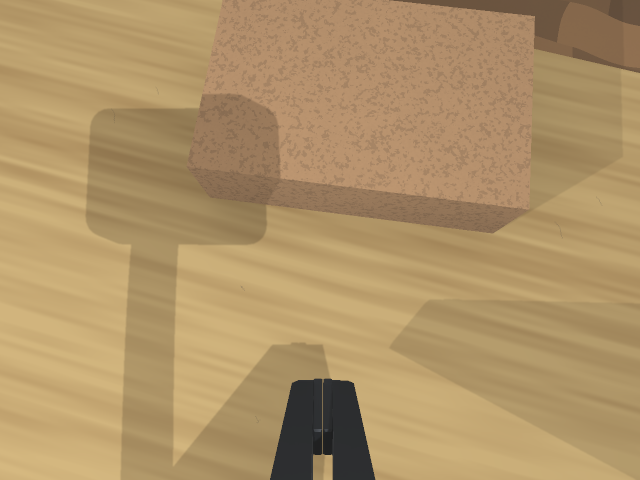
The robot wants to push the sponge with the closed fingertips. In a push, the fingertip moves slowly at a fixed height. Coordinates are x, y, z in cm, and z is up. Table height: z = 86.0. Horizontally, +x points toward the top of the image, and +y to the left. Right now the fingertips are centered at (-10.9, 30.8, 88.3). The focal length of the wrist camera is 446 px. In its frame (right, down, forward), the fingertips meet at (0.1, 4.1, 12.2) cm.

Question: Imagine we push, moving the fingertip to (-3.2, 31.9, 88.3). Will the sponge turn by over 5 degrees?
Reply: Yes.

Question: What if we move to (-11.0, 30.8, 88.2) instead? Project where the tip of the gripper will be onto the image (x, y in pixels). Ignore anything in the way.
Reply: (323, 393)

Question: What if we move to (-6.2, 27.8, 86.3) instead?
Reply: (411, 240)
